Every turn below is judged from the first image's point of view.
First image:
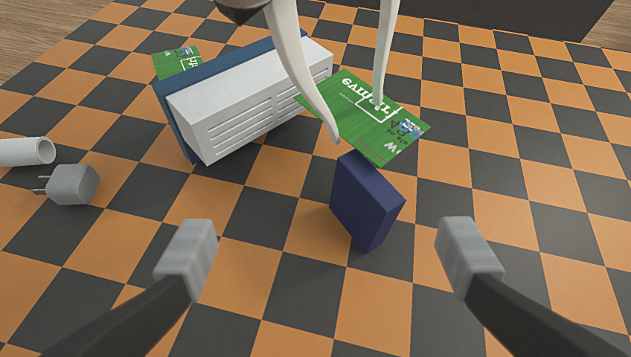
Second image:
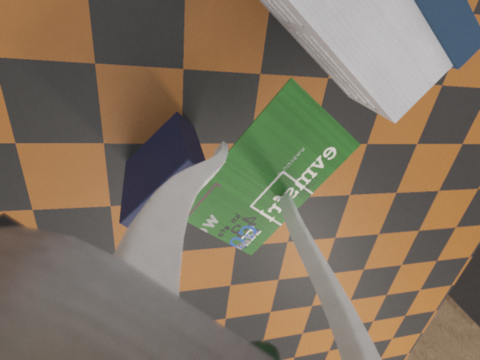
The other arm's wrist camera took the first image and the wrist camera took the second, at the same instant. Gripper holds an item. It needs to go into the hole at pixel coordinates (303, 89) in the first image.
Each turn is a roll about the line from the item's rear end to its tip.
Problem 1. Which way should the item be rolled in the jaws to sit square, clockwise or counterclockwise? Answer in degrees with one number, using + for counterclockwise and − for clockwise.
+16.7
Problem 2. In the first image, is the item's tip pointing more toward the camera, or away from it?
Away
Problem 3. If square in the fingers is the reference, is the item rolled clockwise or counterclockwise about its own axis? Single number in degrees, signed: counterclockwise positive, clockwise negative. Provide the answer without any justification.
-16.7
